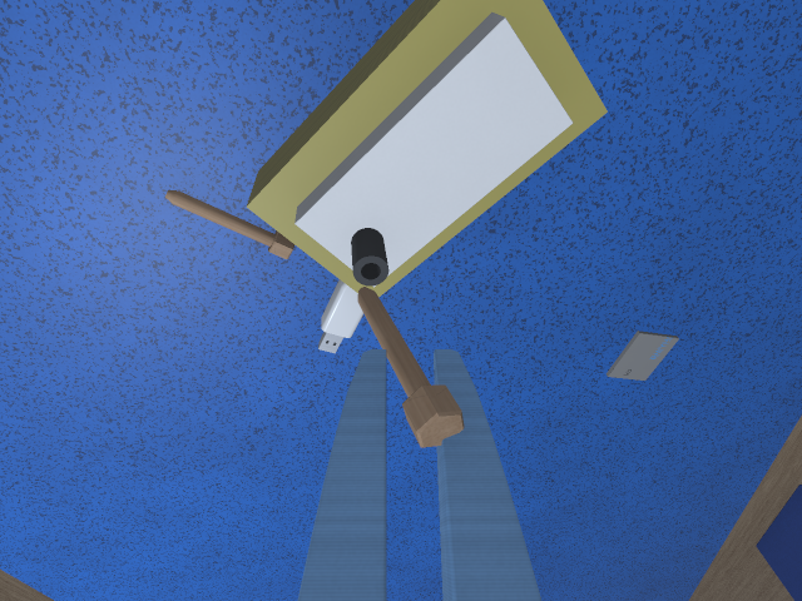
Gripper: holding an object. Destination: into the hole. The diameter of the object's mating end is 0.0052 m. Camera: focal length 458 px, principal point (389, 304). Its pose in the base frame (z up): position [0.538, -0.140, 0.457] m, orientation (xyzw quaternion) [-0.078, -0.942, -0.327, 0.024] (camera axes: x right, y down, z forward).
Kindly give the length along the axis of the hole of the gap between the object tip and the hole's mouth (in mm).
9.8
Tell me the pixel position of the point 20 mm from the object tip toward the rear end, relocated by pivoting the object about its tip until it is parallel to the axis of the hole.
(368, 344)
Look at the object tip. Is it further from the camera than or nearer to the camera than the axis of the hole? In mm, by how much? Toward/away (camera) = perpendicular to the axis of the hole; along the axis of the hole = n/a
0.6 mm nearer
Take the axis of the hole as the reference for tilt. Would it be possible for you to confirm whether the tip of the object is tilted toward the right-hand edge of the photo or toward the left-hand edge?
It is tilted toward the left-hand edge.
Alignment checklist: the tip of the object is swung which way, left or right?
left
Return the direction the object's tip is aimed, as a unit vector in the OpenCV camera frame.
[-0.35, -0.56, 0.75]
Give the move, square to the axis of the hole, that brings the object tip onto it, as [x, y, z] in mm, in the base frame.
[-2.5, 0.8, 0.0]
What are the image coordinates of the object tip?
(363, 291)
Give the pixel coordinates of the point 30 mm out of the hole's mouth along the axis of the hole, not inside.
(379, 345)
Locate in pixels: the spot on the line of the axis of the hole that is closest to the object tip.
(373, 292)
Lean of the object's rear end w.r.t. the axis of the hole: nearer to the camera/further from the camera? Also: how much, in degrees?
0°
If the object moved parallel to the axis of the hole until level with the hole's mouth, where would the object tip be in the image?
(361, 270)
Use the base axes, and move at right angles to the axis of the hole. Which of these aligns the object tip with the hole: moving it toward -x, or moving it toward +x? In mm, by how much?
2.5 mm -x
